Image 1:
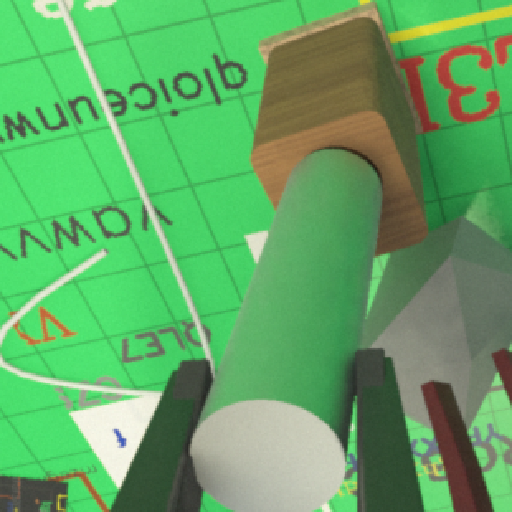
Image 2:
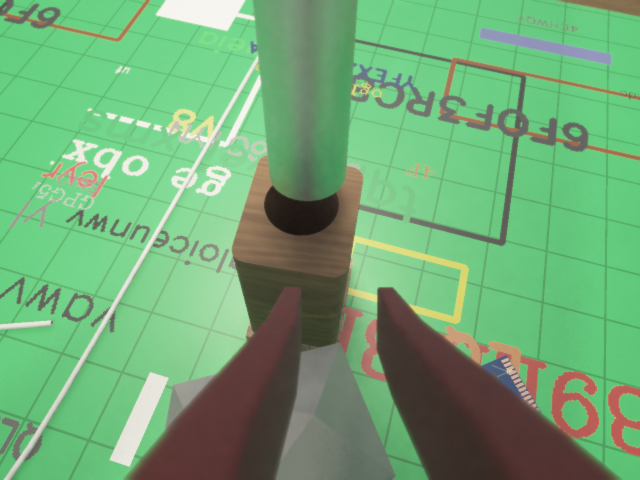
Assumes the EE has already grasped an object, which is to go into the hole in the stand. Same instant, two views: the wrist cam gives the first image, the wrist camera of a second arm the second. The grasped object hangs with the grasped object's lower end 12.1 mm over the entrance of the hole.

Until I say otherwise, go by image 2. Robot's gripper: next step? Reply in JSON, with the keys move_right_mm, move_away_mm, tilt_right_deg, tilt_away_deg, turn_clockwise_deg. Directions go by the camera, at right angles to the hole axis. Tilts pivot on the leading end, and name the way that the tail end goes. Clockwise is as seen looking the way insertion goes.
{"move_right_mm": -2.2, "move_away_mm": -4.4, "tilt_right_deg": 1, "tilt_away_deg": -8, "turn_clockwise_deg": 0}
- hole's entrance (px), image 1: [337, 187]
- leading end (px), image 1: [334, 194]
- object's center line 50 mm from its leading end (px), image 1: [312, 283]
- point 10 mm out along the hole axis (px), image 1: [336, 205]
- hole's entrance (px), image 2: [301, 203]
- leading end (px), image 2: [307, 172]
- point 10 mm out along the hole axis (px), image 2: [301, 186]
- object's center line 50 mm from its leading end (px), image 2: [305, 35]
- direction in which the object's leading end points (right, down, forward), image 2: [-0.01, 0.62, 0.79]
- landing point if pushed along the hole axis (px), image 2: [307, 193]
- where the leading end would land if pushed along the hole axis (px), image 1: [335, 172]
